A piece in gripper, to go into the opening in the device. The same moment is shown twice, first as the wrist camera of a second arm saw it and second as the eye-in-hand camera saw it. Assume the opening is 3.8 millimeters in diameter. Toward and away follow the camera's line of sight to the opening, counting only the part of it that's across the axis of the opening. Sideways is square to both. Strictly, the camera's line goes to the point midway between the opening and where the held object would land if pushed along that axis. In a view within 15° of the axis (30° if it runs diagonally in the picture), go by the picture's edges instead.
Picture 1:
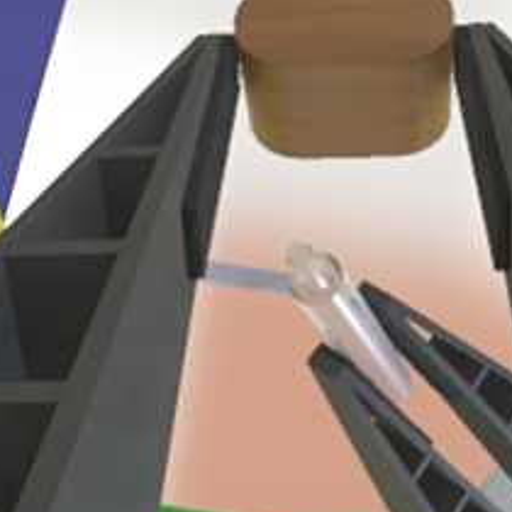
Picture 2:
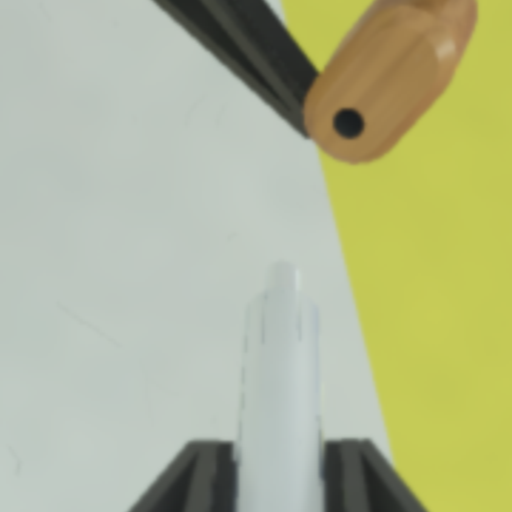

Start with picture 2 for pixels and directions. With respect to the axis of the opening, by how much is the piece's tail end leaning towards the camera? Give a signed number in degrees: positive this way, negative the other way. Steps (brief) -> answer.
Tip at [282, 275]
30 mm back along its center line: [279, 450]
If it were straight, that would be at [188, 450]
The difference has a component of 35.9 px closer to the camera
At about 8.77 px/mm, that's 35.9 / 8.77 = 4.1 mm
Its tail end leans asin(4.1 / 30) = 8° that way, so its tip points farther from the camera
Answer: 8
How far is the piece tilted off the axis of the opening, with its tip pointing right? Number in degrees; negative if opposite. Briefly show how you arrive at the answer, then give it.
Tip at [282, 275]
30 mm back along its center line: [279, 450]
If it were straight, that would be at [188, 450]
The difference has a component of 79.3 px right
At about 11.67 px/mm, that's 79.3 / 11.67 = 6.8 mm
Its tail end leans asin(6.8 / 30) = 13° that way, so its tip points left
Answer: -13
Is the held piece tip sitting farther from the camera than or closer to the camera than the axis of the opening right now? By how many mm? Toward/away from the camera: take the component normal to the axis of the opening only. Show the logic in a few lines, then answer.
Picture 2: tip at [282, 275], opening at [348, 123]
Picture 1: tip at [298, 254], opening at [304, 124]
Let g be the gap along the axis, d the offset away from picture 2's camera, and s the offset to the right in picture 2
s ≈ 1.6 mm
In picture 2 it looks 16.1 mm out along the axis: 0.46 g + 0.89 d - 0.01 s = 16.1
In picture 1 it looks 16.1 mm out along the axis: 0.63 g - 0.24 d - 0.74 s = 16.1
Solving: g = 28.7 mm, d = 3.3 mm
Answer: farther, 3.3 mm
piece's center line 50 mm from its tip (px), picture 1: [377, 364]
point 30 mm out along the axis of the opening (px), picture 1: [321, 274]
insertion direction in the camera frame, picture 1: [-0.08, -0.66, -0.75]
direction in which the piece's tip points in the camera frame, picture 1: [-0.26, -0.48, -0.84]
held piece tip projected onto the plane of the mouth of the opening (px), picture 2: [348, 152]
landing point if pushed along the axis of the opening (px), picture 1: [278, 109]
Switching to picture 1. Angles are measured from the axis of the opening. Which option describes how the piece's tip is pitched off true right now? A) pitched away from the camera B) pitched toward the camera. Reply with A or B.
B
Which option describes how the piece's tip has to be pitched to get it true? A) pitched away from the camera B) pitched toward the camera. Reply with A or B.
A
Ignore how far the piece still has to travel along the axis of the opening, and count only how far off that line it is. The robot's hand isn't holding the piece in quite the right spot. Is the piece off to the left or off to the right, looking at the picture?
It's off to the left.
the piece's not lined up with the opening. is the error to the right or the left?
to the left
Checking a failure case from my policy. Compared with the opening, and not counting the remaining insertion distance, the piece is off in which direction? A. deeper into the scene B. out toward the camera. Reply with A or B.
A
